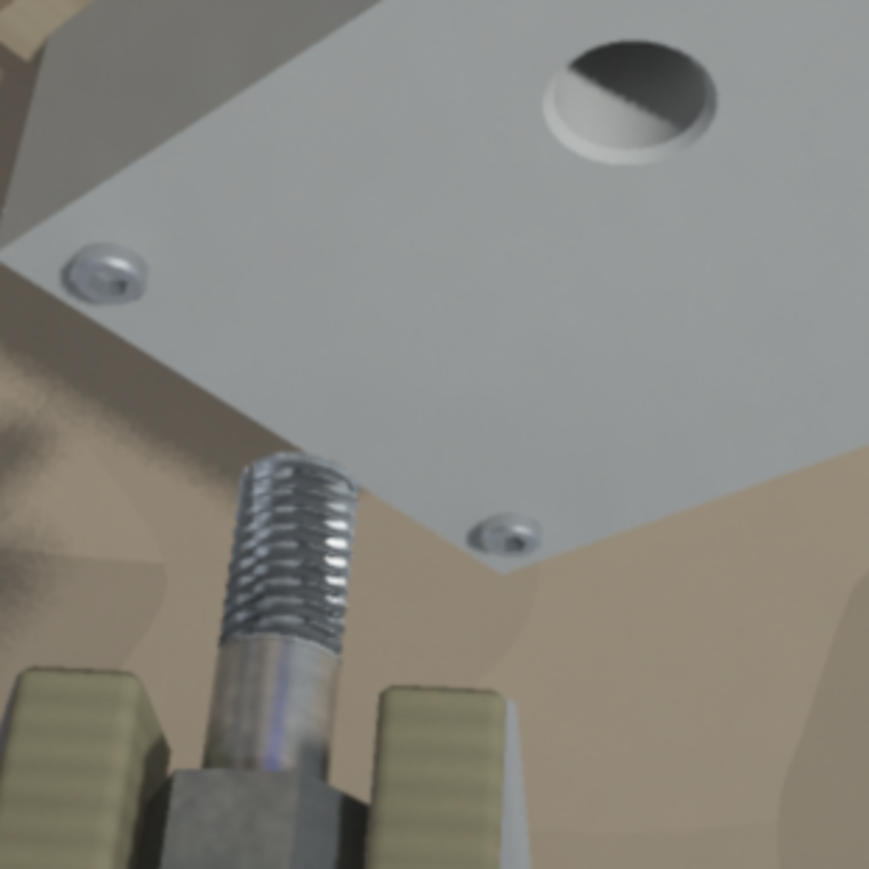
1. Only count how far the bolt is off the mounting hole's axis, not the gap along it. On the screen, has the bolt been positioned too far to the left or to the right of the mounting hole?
It has been positioned too far to the left.
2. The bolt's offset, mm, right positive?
-18 mm
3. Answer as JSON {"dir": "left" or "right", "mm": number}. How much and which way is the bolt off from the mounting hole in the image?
{"dir": "left", "mm": 18}
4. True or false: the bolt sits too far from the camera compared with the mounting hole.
True
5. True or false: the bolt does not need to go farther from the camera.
True
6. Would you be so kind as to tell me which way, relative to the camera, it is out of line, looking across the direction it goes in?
Away from the camera
